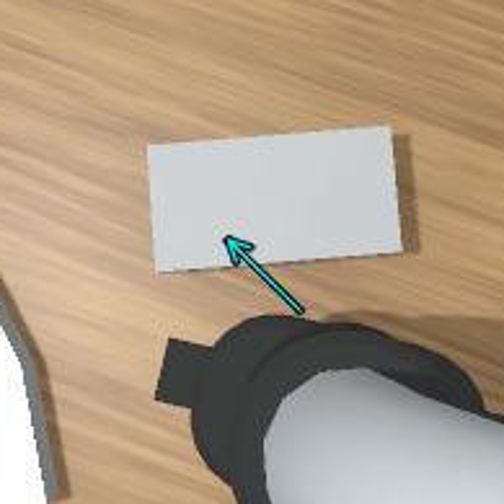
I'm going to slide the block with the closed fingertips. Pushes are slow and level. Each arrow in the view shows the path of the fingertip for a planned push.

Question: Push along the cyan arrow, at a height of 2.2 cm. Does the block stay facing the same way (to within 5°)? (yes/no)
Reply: no
